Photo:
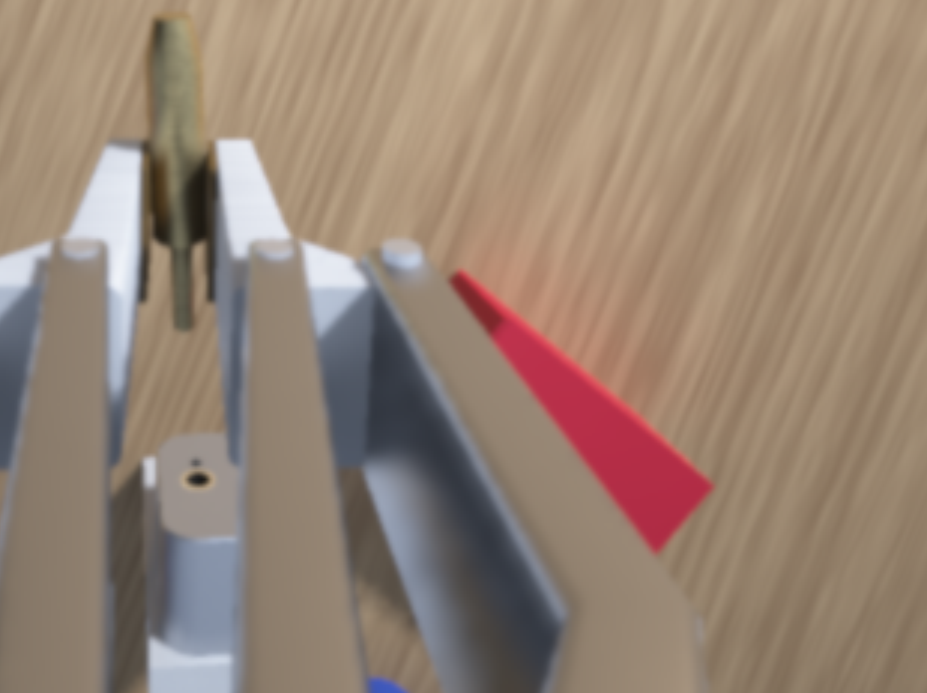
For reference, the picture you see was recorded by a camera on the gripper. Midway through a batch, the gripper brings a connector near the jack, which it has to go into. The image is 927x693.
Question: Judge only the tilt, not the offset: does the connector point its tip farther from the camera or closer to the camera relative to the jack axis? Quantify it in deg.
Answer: farther, 8°
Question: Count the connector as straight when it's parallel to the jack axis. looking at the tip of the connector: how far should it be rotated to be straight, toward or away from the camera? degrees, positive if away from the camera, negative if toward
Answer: -8°
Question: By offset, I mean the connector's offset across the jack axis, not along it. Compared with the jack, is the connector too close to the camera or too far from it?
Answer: Too close
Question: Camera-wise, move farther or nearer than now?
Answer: Farther
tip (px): (184, 327)
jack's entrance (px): (198, 479)
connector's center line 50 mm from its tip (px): (173, 56)
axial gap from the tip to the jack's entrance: 35 mm
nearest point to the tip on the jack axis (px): (200, 303)
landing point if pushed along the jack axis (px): (182, 515)
